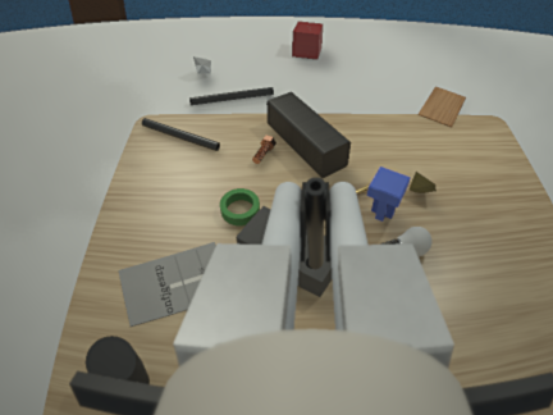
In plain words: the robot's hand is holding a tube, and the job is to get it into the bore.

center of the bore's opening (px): (313, 262)
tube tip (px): (315, 262)
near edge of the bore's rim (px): (312, 269)
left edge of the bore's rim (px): (305, 262)
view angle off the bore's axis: 33°
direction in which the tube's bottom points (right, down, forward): [0.00, 0.61, 0.79]
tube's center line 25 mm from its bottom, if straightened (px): (317, 238)
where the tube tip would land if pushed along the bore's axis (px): (314, 280)
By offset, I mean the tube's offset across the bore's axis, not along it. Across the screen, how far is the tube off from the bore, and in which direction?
1.7 mm to the right
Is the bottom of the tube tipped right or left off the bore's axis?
right
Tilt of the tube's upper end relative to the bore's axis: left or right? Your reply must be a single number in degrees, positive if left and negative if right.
2
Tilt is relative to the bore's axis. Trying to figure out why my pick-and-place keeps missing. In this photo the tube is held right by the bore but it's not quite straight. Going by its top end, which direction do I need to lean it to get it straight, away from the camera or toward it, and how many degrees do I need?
Away from the camera, 13°
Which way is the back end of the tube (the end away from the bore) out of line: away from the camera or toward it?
Toward it
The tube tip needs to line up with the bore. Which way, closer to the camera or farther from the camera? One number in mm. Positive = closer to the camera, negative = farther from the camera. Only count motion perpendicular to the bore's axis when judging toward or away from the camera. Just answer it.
-14.1
